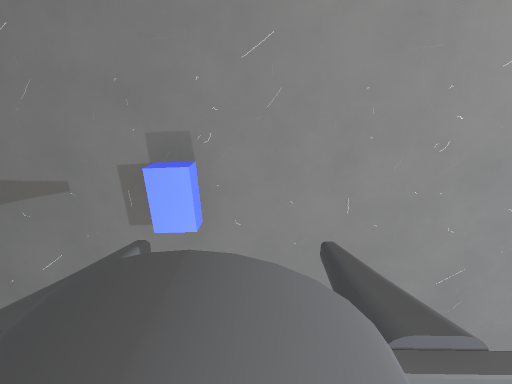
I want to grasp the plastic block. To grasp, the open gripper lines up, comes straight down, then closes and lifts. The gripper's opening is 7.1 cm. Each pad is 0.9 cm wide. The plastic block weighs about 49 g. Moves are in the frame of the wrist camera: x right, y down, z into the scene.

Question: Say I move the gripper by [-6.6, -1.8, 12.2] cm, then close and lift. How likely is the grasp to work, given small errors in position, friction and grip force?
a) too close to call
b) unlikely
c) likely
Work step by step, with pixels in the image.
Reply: Open fingertips: [134, 198] and [212, 198]
Their height above the table: 1.6 cm
Way in: clear.
The fingers overlap it by 0.7 cm from their tips.
Width at the pads: 3.8 cm
Once gripped, the pads press on it head-on.
Weight: about 49 g
Center of mass: [175, 197], 0.1 cm horizontally from the middle of where it's gripped
The pads can hold that.
Answer: c

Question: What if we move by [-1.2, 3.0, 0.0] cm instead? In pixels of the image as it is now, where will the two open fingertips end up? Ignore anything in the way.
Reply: [122, 320] and [292, 322]

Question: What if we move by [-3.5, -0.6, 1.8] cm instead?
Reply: [95, 227] and [239, 228]

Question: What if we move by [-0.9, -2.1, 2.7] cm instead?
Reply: [156, 197] and [290, 197]

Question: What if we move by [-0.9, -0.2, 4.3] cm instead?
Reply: [166, 229] and [287, 230]
